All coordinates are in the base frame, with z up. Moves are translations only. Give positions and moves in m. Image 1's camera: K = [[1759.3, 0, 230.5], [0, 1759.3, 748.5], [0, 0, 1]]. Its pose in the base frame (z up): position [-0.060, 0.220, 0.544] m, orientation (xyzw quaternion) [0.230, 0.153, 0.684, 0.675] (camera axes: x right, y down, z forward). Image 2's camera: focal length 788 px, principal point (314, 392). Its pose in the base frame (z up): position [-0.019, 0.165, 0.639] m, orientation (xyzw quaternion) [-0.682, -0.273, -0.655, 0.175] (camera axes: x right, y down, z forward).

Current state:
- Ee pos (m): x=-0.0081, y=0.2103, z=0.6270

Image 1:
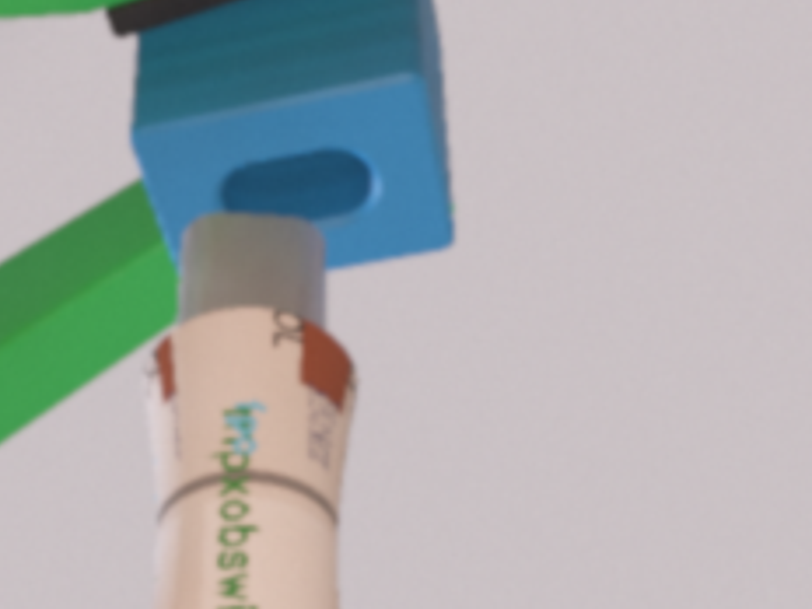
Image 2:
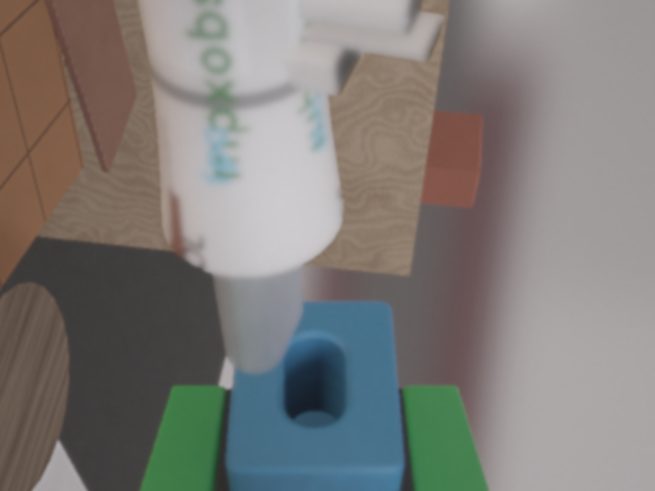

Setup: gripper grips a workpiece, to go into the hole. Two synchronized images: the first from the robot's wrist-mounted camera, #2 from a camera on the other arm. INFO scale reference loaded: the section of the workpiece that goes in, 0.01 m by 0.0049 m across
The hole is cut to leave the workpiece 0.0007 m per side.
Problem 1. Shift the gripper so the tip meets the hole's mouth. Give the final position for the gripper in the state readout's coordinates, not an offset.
x=0.0009, y=0.2130, z=0.6311
